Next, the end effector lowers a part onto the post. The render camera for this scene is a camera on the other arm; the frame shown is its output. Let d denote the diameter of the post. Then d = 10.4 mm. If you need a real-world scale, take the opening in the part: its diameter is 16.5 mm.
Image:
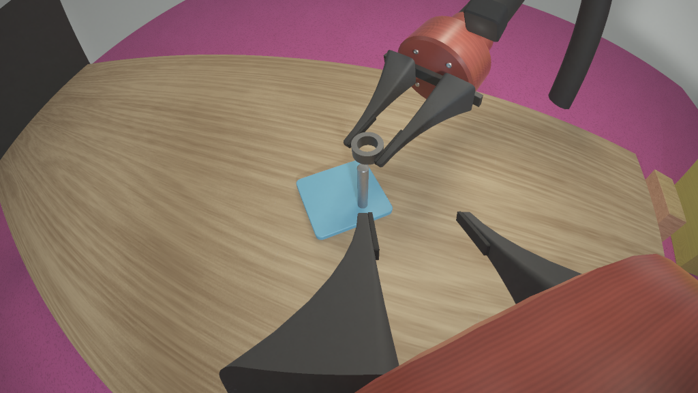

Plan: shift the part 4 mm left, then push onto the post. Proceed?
No. Swing the part's tail end 3 degrees right and 4 degrees away from the camera, pivoting on its bottom. Then make that move, and guide it straight on.
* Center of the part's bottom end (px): (367, 152)
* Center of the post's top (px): (362, 167)
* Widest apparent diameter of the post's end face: 10 px
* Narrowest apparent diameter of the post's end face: 8 px
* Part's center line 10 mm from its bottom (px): (367, 144)
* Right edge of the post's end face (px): (368, 167)
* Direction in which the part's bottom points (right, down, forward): [0.08, 0.52, 0.85]
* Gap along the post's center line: 19 mm
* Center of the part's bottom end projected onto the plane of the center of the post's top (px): (367, 167)
